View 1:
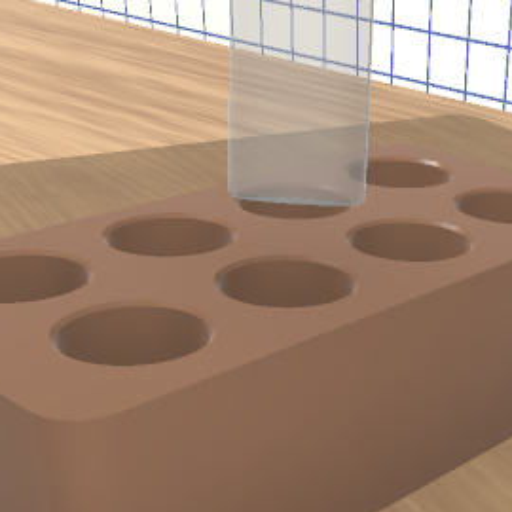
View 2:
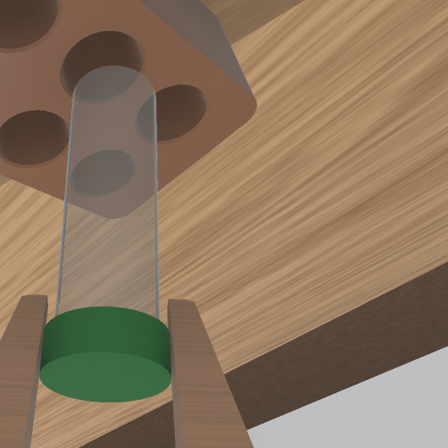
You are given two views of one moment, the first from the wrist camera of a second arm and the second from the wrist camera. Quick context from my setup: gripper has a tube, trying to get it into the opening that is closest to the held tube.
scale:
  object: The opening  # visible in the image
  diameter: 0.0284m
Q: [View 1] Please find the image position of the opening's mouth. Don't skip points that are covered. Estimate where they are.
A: (287, 279)
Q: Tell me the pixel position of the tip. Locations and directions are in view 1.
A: (297, 201)
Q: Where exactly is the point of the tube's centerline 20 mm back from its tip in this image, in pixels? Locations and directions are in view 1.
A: (299, 94)
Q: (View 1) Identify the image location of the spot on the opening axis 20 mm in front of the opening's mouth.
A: (284, 183)
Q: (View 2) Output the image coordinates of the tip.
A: (114, 99)
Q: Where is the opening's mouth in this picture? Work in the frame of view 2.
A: (103, 69)
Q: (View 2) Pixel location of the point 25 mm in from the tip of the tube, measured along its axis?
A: (112, 156)
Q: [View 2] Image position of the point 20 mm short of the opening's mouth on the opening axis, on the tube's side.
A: (116, 112)
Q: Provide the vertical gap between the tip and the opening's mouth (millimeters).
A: 16.6
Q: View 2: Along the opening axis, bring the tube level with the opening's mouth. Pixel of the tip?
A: (103, 63)
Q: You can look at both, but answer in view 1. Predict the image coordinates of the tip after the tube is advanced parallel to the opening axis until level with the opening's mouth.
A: (298, 279)
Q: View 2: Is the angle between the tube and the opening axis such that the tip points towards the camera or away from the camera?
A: away
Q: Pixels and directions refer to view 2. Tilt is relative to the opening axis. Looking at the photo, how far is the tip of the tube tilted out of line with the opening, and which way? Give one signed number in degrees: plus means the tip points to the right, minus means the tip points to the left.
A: 14°
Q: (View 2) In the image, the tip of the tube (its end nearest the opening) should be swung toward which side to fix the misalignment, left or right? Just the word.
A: left
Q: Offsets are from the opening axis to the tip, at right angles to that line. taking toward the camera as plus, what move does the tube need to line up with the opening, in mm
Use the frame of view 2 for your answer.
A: -2.3 mm
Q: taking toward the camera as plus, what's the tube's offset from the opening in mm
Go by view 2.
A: +2.3 mm
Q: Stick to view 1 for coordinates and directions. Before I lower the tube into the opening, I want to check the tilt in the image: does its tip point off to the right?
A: No
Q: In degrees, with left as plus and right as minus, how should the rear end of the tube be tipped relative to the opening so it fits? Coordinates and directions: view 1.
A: +3°
